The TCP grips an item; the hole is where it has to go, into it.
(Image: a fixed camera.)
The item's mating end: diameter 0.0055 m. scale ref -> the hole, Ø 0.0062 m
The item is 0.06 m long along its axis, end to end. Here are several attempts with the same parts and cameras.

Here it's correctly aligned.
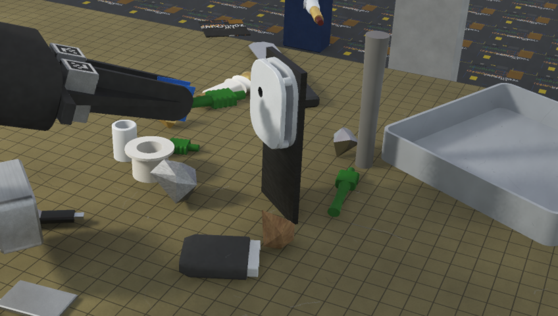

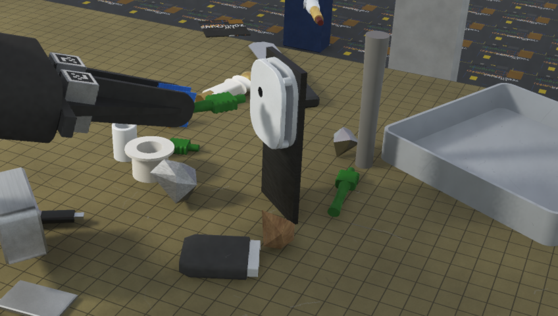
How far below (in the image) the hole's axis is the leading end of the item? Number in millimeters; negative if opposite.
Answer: 2.2
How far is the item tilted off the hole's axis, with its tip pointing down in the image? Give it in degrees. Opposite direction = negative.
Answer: -1
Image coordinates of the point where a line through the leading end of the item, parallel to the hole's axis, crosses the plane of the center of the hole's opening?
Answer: [260, 95]

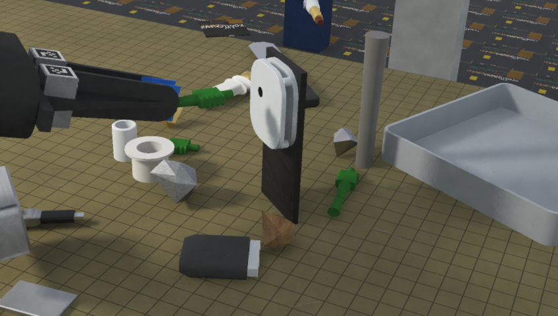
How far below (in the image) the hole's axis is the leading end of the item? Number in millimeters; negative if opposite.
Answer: -1.6
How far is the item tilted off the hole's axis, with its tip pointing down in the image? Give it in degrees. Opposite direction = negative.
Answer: 0
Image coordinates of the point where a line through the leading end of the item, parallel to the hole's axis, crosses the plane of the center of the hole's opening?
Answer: [263, 88]

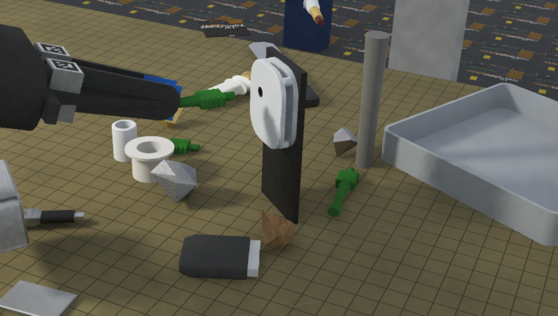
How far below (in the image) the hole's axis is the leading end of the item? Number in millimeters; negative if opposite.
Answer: -0.4
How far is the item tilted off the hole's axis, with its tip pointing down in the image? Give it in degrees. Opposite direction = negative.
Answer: 1
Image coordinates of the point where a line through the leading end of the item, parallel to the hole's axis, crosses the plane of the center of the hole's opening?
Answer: [262, 91]

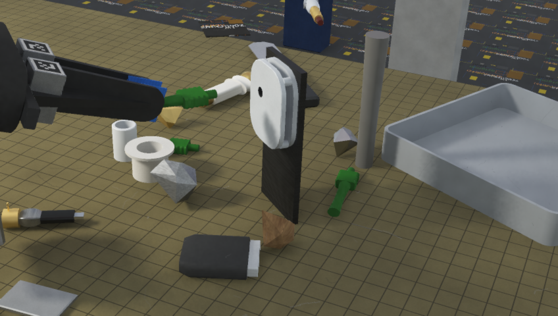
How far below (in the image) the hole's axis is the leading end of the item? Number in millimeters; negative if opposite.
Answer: -3.3
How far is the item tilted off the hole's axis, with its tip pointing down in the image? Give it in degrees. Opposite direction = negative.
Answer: -1
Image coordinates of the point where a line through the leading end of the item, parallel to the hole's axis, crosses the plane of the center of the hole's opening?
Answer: [259, 86]

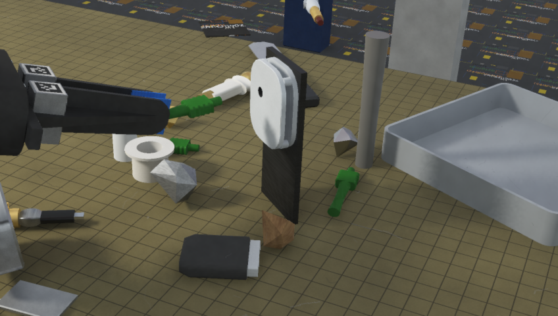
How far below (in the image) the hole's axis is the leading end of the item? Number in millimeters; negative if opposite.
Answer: 1.2
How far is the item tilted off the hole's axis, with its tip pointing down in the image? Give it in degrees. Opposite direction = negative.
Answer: -5
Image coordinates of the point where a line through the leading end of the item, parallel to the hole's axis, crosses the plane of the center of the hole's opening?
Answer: [260, 93]

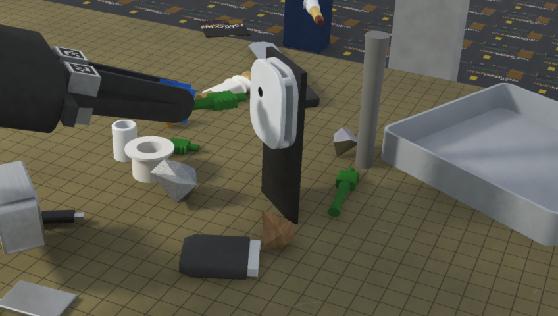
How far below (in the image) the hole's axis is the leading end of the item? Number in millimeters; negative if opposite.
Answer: 1.4
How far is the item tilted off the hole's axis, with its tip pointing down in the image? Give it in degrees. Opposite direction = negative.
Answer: 0
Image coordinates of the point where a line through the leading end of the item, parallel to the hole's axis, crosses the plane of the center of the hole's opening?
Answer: [258, 94]

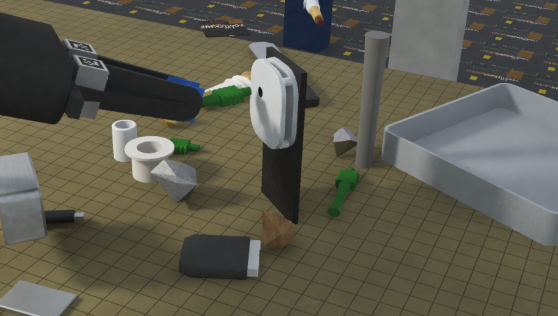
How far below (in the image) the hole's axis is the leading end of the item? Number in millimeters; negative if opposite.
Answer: -1.8
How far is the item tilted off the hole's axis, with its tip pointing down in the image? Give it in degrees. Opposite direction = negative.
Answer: -4
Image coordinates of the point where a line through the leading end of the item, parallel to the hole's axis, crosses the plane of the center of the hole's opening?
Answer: [257, 89]
